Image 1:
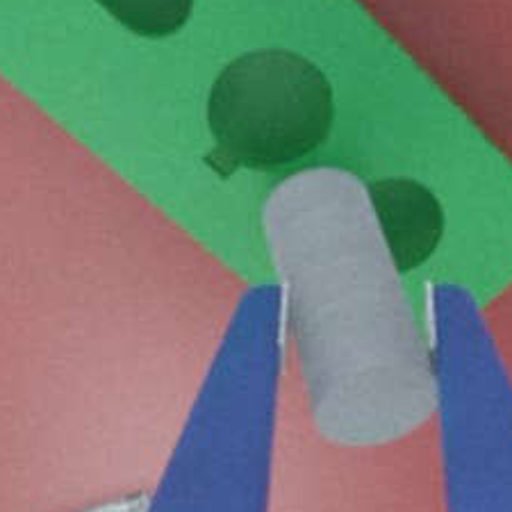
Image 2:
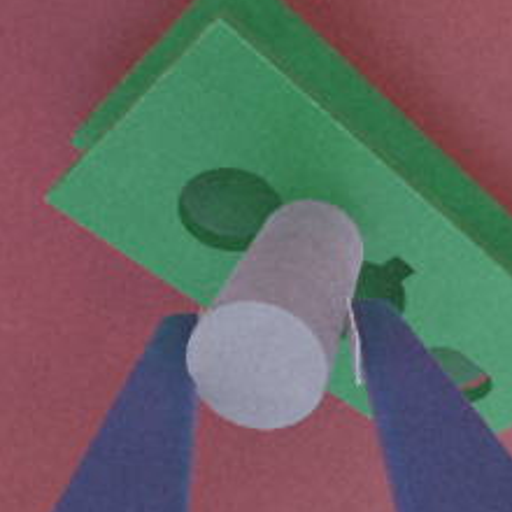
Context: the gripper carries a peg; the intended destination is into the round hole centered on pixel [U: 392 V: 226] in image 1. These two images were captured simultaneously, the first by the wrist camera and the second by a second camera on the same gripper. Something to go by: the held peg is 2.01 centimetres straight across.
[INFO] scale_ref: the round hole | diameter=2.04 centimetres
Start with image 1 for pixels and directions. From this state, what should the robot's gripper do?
Tilt the peg's back end 22° toward the viewer, pivoting on its tip. Shift the peg 12.8 mm to the right and 9.9 mm away from the viewer. Then guide it straight in.
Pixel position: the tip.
[316, 210]
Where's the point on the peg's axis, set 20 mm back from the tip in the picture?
[340, 286]
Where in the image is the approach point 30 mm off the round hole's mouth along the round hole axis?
[420, 293]
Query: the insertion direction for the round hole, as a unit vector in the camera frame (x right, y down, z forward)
[-0.12, -0.40, 0.91]
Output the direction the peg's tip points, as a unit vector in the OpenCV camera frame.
[-0.23, -0.69, 0.69]
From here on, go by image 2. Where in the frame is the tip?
[310, 250]
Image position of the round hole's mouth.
[230, 211]
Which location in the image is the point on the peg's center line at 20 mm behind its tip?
[291, 291]
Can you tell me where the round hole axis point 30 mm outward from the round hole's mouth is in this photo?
[210, 326]
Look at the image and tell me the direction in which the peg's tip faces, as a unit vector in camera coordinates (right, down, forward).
[0.20, -0.39, 0.90]
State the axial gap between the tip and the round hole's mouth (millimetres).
4.4
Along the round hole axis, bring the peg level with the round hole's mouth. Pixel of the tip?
[311, 234]
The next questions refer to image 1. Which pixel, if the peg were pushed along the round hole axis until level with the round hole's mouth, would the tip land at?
[314, 202]
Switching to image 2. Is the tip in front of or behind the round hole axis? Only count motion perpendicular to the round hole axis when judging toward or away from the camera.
behind
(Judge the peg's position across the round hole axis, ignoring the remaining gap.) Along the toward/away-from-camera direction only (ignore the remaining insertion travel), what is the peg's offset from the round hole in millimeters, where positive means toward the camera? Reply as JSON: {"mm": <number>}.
{"mm": -3.5}
